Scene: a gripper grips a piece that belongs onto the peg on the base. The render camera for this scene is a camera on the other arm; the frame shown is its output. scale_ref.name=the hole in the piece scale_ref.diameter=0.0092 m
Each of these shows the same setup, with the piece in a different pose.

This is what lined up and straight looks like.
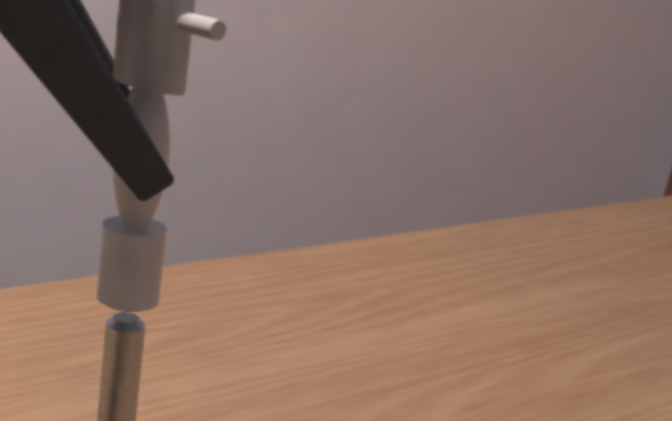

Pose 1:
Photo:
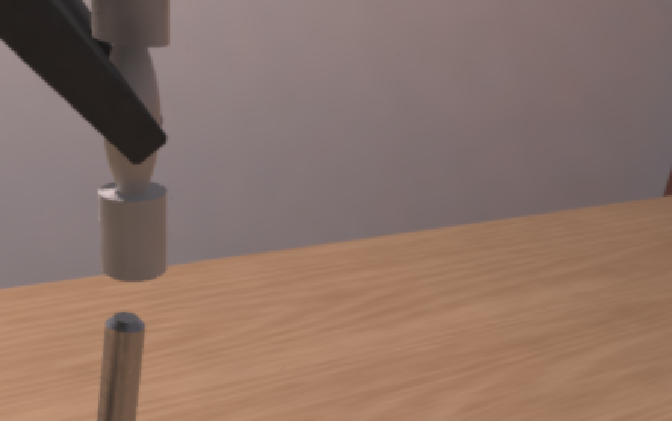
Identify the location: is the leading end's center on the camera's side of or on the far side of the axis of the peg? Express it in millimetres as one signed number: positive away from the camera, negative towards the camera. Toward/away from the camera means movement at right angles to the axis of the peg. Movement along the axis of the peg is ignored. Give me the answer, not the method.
-7

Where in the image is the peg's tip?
(126, 317)

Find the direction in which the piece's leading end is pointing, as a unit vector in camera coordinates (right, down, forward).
[0.00, 0.91, 0.42]

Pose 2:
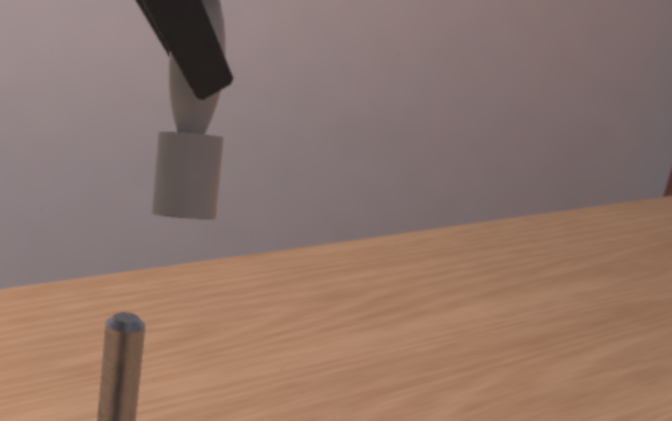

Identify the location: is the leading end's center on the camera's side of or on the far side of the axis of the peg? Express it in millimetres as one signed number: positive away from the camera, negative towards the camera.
0

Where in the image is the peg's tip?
(126, 317)

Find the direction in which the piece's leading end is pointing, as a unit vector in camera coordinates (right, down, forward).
[-0.08, 0.99, 0.13]

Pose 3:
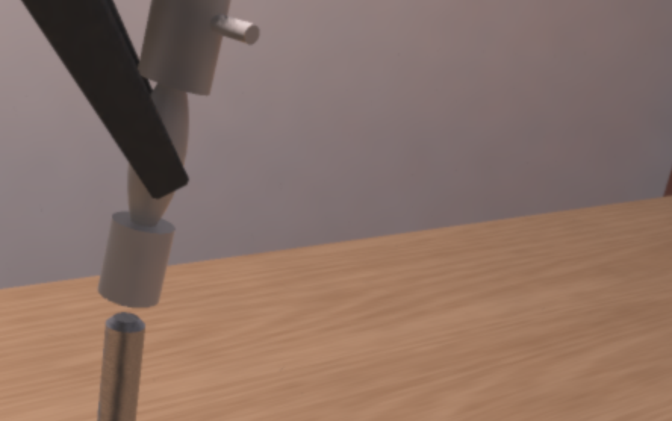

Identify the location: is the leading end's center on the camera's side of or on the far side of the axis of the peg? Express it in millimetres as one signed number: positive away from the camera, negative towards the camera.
0

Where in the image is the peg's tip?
(126, 317)

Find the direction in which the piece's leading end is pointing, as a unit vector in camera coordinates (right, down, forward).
[-0.21, 0.92, 0.34]

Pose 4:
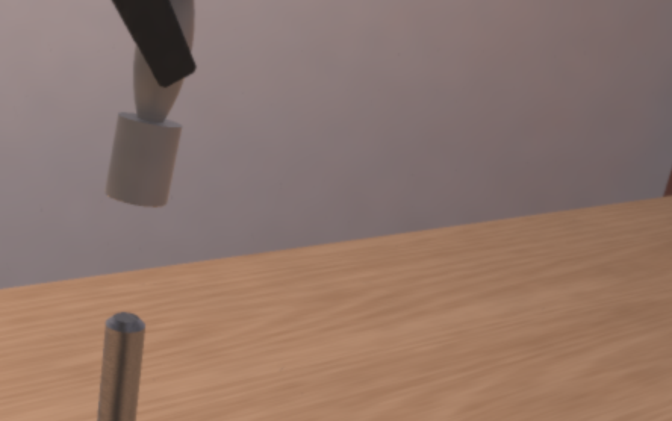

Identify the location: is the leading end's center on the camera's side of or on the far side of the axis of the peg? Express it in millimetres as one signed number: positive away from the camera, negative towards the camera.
5

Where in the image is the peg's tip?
(126, 317)

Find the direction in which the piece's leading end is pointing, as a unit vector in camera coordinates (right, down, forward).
[-0.19, 0.94, 0.30]

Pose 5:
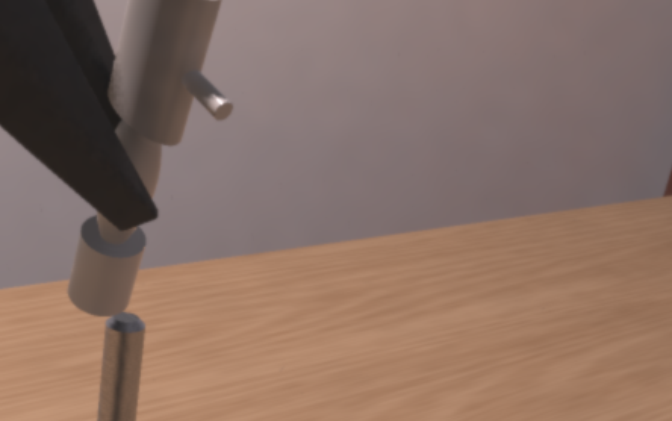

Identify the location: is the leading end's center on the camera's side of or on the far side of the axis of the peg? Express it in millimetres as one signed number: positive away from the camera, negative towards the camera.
0

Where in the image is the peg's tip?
(126, 317)

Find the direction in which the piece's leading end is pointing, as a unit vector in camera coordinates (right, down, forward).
[-0.23, 0.72, 0.66]

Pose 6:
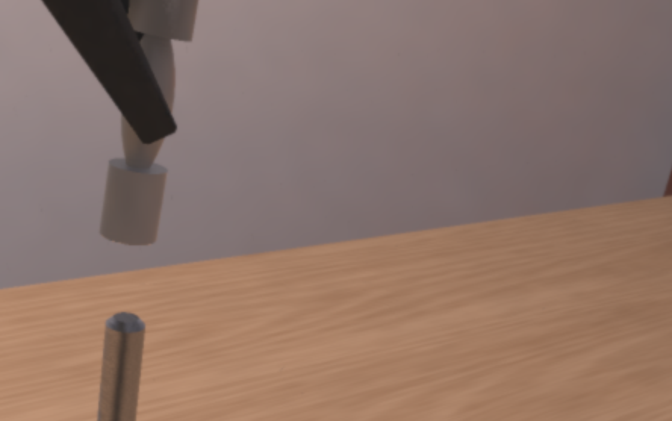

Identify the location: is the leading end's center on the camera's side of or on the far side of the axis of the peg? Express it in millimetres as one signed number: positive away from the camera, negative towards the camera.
20

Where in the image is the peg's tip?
(126, 317)

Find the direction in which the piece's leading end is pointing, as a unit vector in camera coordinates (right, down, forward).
[-0.16, 0.93, 0.34]

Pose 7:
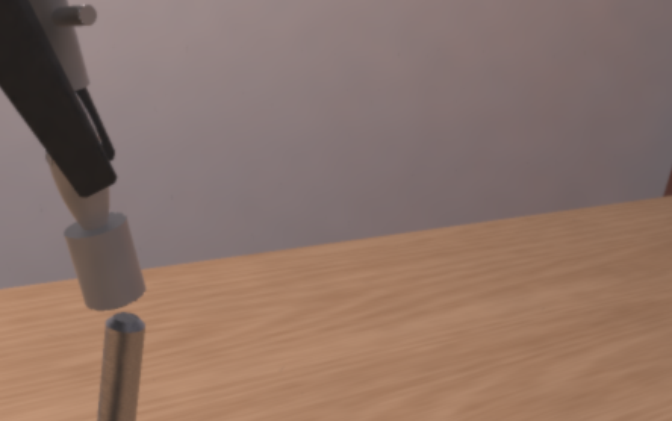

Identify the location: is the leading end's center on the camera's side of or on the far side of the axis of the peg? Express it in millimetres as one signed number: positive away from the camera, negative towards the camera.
0

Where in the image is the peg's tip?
(126, 317)

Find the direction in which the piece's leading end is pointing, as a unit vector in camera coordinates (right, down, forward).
[0.23, 0.89, 0.39]
